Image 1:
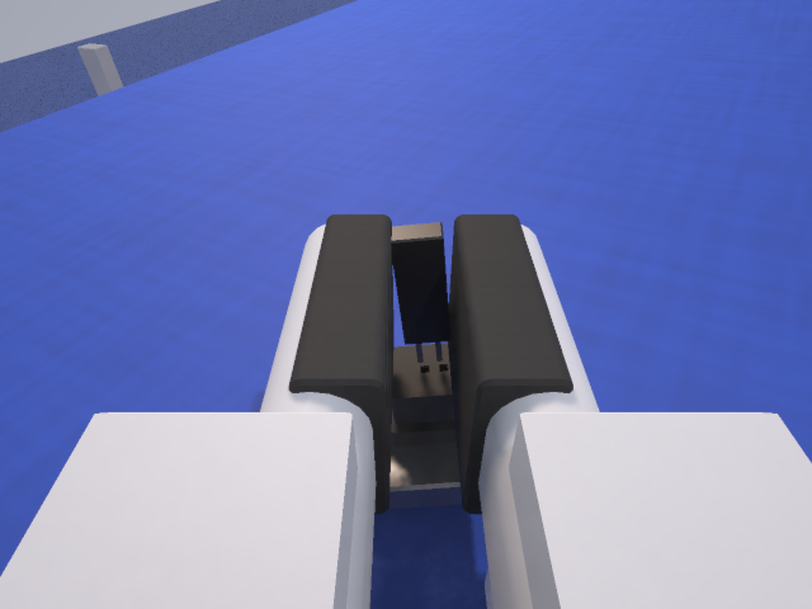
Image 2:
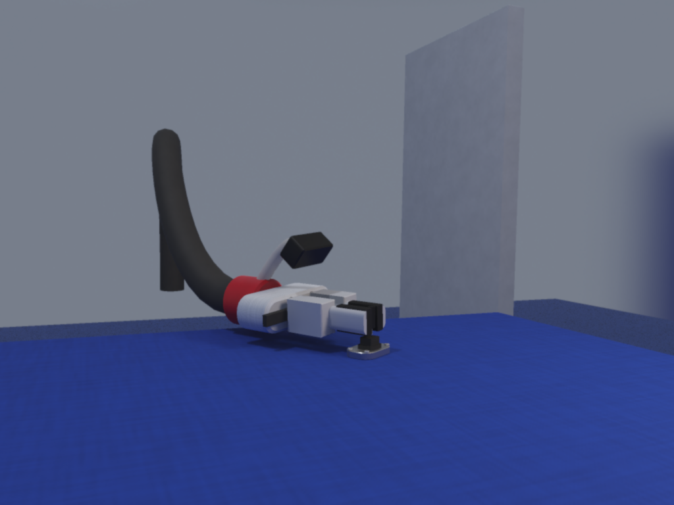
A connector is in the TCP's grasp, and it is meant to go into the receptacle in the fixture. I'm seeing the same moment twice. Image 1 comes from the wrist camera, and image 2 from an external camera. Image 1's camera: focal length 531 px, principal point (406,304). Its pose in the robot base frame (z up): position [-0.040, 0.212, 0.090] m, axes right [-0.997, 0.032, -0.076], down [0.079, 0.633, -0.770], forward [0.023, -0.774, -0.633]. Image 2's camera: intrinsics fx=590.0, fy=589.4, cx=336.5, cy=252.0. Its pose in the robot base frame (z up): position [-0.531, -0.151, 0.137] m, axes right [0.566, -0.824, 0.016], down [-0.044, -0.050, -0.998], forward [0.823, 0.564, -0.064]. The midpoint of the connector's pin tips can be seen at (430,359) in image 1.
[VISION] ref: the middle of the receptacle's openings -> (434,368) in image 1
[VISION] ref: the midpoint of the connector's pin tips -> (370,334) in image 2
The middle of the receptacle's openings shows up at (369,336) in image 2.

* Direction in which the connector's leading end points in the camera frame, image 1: [0.10, 0.76, 0.64]

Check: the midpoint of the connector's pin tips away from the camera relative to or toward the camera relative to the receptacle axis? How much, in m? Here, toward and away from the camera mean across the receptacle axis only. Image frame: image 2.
Away, 0.0003 m
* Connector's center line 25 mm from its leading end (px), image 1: (417,246)
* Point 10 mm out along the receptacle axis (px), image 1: (431,328)
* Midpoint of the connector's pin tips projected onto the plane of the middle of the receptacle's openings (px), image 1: (430,366)
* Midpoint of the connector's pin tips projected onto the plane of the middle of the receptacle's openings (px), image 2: (370,336)

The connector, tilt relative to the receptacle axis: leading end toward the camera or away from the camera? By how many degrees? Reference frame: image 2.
Toward, 2°

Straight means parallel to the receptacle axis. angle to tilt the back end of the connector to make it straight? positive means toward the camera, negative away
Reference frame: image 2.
+2°
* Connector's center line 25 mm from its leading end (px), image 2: (371,309)
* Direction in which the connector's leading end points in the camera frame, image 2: [-0.02, 1.00, 0.04]
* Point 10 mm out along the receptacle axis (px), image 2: (370,326)
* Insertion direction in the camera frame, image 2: [-0.02, 1.00, 0.06]

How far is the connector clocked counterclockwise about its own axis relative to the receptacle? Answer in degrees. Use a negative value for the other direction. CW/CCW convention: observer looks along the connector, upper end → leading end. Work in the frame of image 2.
-2

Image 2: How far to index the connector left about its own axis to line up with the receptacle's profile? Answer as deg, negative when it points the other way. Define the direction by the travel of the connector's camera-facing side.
-2

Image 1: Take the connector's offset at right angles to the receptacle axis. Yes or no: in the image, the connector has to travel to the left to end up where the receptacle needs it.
No

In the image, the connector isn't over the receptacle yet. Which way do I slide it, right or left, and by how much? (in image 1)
Right, 0.7 mm
